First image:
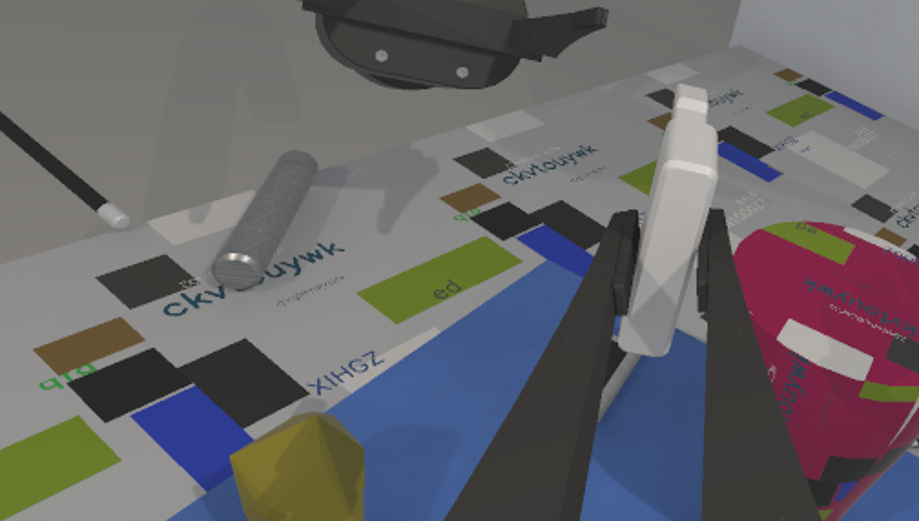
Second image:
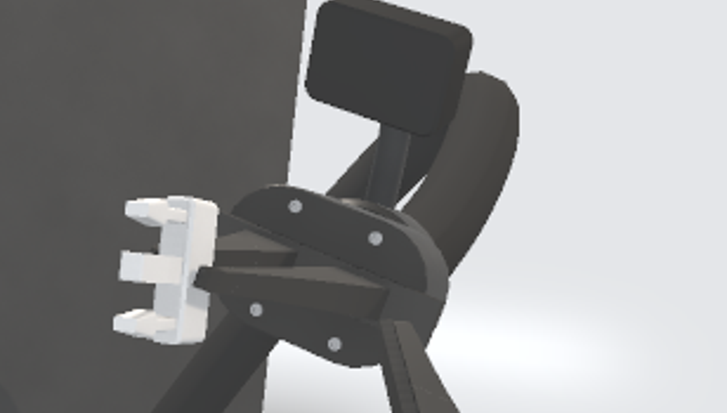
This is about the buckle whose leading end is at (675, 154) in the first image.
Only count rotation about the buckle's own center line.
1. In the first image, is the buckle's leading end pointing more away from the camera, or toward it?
away

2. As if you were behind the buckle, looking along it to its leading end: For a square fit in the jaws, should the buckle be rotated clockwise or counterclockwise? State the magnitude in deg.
counterclockwise, 16°

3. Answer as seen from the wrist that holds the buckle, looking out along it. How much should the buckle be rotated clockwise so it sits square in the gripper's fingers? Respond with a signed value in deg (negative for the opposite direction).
-16

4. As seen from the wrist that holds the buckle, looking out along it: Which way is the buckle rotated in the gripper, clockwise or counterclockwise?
clockwise
